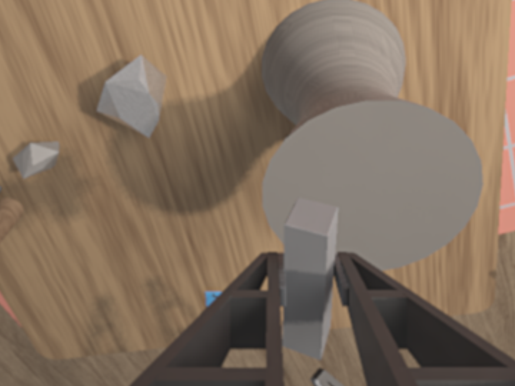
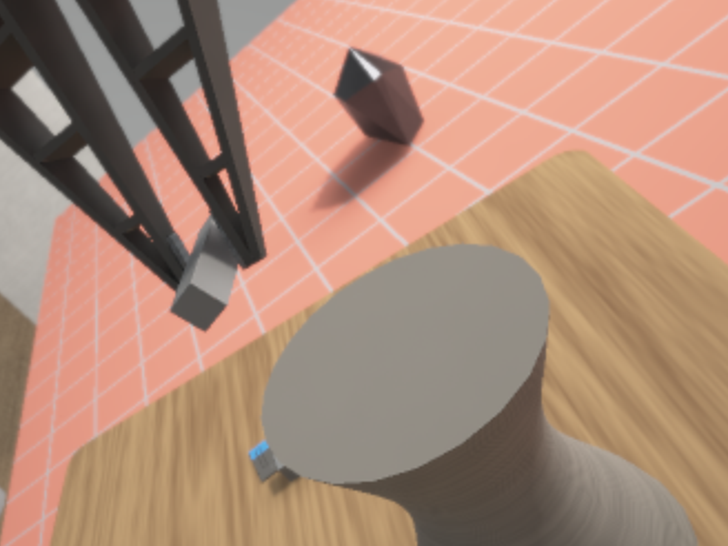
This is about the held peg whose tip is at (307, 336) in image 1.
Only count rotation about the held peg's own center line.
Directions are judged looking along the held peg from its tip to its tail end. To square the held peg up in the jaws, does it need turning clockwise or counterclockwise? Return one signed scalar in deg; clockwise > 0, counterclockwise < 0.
21
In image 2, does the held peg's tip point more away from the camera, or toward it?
Toward
